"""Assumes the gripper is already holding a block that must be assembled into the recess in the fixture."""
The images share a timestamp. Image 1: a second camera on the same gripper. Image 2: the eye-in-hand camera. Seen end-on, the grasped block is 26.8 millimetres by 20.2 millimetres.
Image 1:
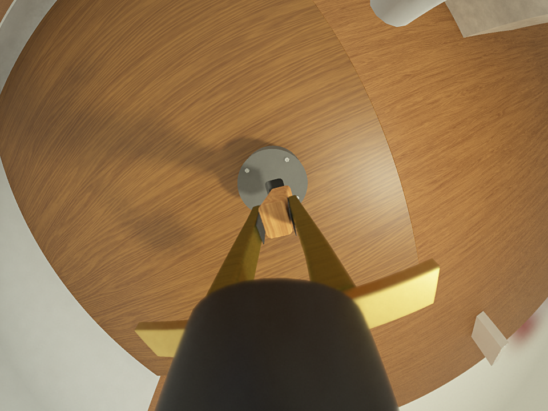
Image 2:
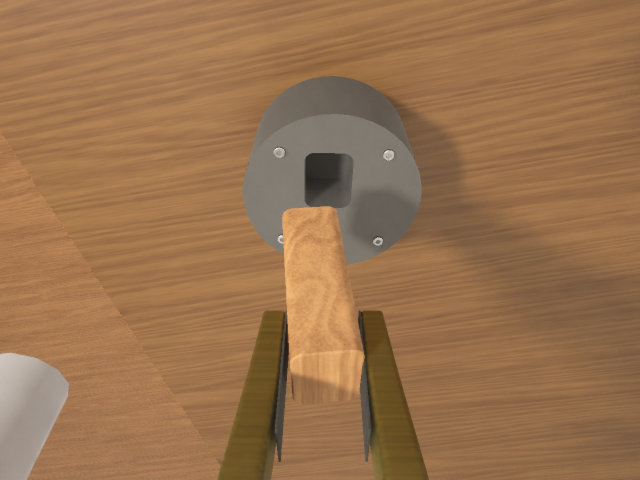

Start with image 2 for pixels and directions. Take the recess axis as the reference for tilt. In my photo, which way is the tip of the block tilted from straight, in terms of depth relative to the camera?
Toward the camera
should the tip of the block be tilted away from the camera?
yes
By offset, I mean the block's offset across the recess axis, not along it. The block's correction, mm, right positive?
7.2 mm
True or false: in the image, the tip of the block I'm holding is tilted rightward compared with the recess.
False
